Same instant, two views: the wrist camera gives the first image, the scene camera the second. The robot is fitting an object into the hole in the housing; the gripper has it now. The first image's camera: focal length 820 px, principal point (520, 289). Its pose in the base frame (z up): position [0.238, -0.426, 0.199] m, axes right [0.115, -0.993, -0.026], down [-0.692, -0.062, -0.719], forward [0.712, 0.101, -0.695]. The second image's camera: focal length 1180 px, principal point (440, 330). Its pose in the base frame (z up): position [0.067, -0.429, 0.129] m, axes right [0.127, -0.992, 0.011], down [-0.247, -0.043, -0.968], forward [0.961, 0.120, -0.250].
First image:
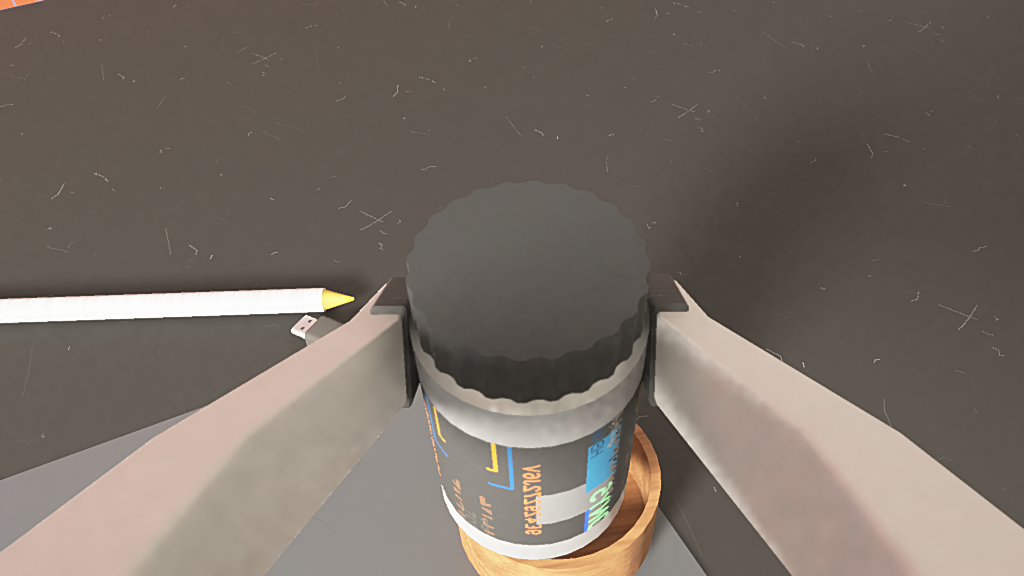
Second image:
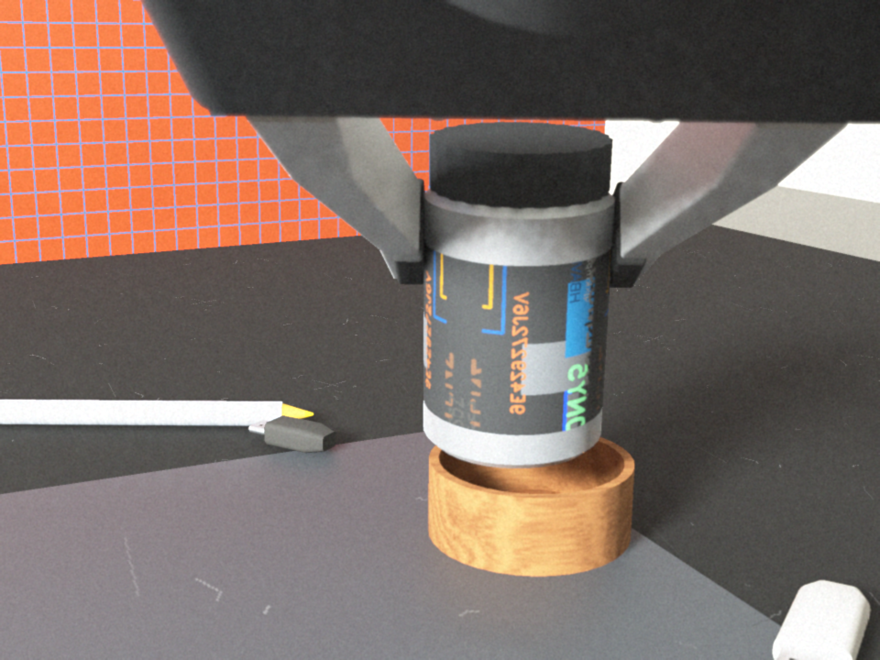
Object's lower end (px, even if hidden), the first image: (533, 473)
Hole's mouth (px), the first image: (556, 471)
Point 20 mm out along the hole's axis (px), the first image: (556, 424)
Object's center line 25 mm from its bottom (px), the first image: (532, 417)
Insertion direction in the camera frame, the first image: [0.03, 0.72, 0.69]
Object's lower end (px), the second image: (511, 433)
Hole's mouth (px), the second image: (531, 458)
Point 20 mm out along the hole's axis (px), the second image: (533, 384)
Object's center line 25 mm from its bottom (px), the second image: (514, 339)
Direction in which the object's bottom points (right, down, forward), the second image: [-0.01, 0.94, 0.33]
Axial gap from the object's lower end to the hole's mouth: 0.0092 m
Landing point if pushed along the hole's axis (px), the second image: (510, 467)
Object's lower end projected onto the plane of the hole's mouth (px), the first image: (534, 494)
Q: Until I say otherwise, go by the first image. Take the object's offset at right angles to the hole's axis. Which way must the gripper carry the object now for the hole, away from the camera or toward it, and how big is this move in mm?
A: Away from the camera, 6.6 mm.
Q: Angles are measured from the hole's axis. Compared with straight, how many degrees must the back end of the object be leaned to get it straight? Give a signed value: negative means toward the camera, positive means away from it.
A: +5°
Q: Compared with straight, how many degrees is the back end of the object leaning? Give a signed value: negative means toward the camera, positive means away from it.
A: -5°
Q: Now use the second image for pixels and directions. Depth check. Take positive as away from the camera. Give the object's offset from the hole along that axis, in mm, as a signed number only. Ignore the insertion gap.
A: -6.8
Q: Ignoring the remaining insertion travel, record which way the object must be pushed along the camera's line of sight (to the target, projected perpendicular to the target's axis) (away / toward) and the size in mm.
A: Away, 6.8 mm
